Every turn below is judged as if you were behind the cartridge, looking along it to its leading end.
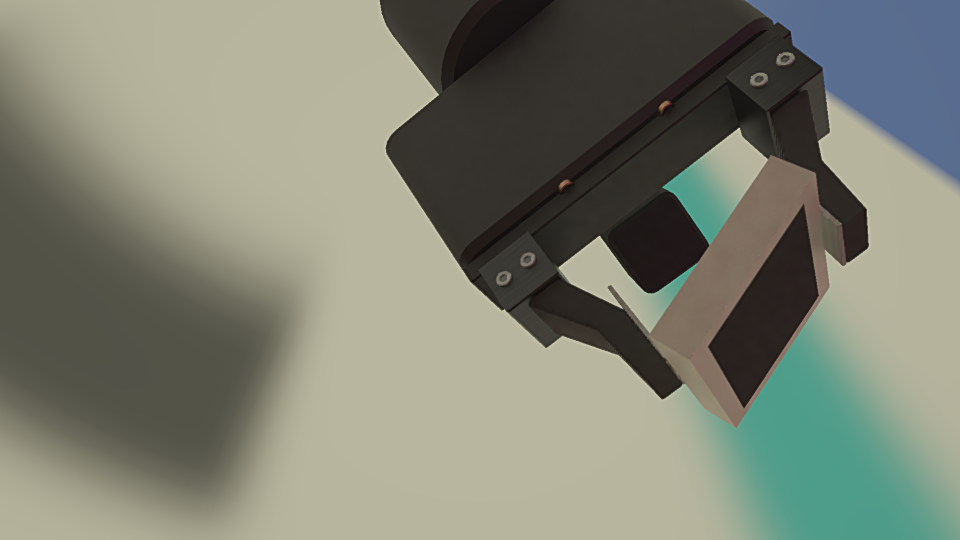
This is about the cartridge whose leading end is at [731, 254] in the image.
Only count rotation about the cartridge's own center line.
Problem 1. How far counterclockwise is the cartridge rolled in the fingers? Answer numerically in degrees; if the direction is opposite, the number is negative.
-20
